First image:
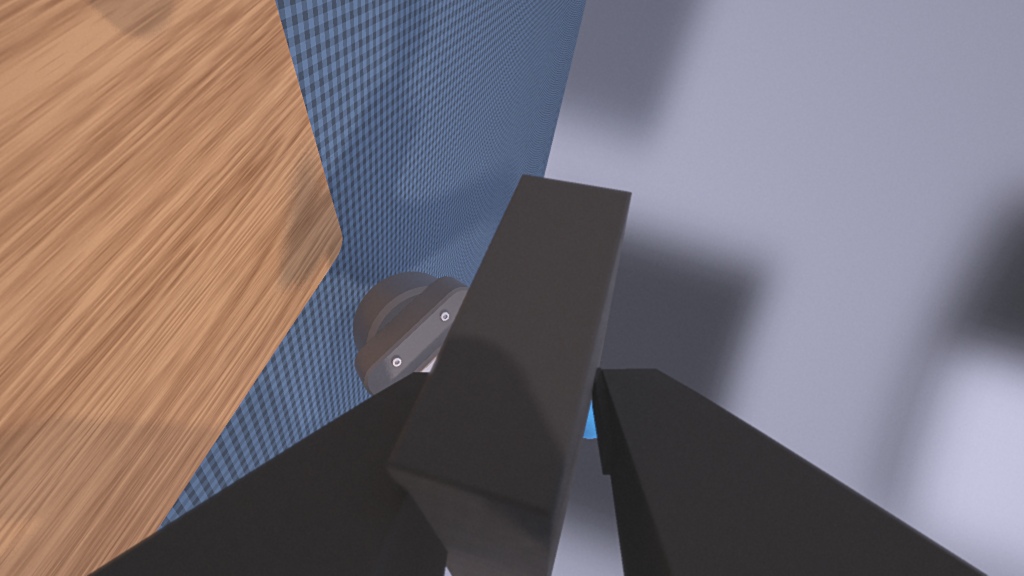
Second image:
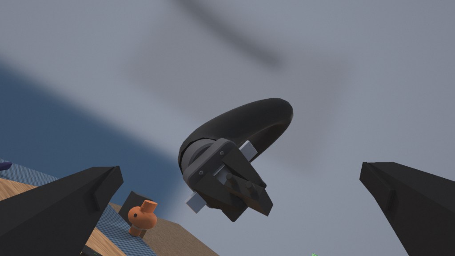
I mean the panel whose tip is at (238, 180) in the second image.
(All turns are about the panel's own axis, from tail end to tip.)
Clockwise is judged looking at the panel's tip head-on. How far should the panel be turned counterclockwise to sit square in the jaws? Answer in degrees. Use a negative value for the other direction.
-16
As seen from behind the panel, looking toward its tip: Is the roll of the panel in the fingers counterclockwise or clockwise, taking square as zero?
Clockwise
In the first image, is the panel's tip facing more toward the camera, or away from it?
Away
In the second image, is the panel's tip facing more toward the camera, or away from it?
Toward
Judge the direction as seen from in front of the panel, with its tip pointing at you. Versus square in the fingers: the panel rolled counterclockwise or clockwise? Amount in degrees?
16° counterclockwise
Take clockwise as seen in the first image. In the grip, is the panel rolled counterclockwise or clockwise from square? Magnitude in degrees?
16° clockwise
